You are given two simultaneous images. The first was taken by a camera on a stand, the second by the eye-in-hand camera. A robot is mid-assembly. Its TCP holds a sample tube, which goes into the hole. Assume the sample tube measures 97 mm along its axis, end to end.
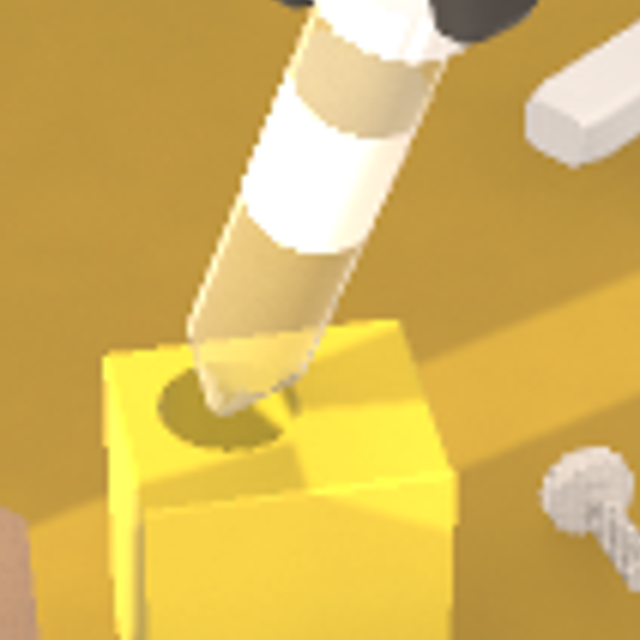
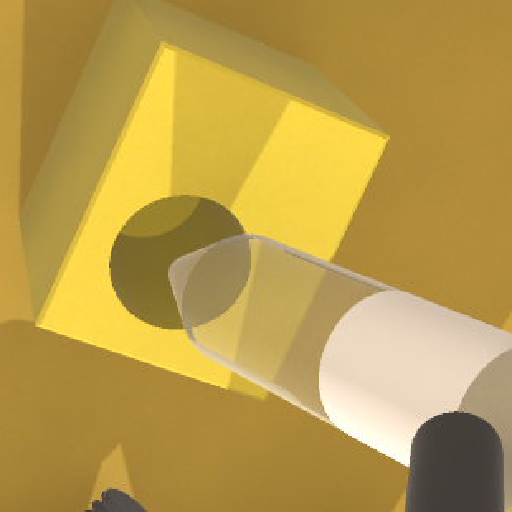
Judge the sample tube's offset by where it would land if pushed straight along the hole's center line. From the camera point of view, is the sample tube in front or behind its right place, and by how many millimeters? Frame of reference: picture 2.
Behind, 0.9 mm
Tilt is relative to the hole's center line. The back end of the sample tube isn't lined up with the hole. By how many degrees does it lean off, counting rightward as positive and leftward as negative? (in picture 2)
+20°
